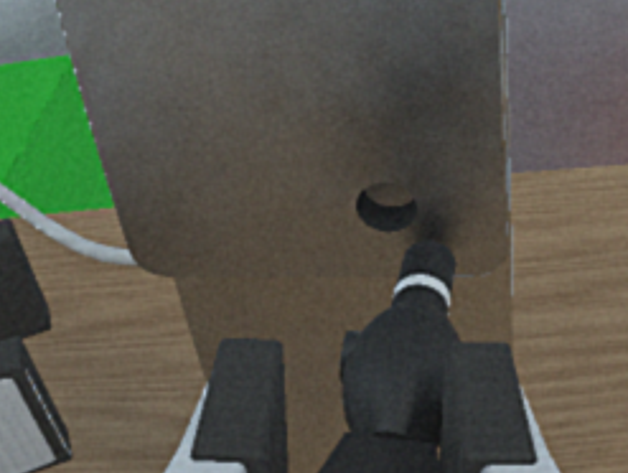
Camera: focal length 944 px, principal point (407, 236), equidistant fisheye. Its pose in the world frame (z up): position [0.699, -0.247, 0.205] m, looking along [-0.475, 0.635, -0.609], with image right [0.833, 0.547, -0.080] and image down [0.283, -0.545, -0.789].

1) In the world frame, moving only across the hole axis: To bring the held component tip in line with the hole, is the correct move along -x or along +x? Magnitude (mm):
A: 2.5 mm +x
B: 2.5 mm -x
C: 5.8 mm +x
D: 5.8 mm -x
D
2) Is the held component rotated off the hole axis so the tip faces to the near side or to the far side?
Far side
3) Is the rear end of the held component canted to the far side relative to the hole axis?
No
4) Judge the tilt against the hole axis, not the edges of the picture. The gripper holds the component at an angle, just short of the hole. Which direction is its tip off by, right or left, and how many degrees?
Right, 3 degrees
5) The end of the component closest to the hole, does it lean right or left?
It leans right.
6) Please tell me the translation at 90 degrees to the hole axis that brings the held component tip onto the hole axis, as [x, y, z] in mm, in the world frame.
[-5.8, -3.1, 8.4]
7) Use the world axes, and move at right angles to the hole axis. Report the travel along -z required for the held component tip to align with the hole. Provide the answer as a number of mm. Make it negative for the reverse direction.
-8.4
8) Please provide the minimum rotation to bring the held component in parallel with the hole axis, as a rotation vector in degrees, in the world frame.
[4, 2, 2]
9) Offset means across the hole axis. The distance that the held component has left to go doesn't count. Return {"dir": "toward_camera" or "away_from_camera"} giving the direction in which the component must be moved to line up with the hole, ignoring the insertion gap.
{"dir": "toward_camera"}
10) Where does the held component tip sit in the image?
(429, 261)
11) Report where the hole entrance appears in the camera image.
(386, 207)
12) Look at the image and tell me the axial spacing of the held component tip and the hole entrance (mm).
3.2 mm
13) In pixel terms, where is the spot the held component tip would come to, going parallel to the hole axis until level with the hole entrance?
(431, 249)
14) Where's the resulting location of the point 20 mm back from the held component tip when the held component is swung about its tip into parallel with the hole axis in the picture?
(419, 349)
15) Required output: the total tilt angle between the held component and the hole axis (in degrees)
5 deg
